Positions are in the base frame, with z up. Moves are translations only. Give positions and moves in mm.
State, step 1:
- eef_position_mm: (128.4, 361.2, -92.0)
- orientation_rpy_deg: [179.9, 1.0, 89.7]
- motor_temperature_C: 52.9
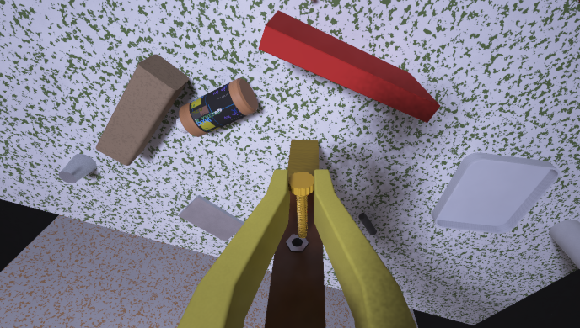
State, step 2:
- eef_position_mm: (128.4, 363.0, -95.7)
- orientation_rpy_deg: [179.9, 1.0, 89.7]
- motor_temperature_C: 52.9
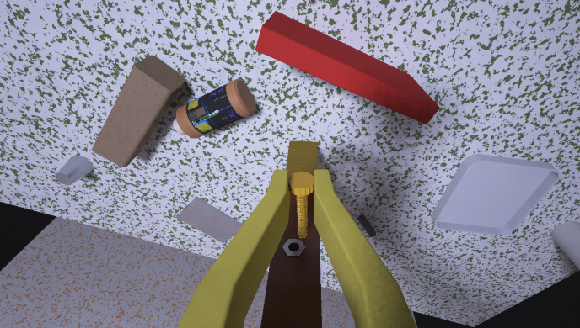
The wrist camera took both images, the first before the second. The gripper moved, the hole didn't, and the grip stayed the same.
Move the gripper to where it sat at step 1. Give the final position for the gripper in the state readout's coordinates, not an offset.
(128.4, 361.2, -92.0)

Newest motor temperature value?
52.9 C
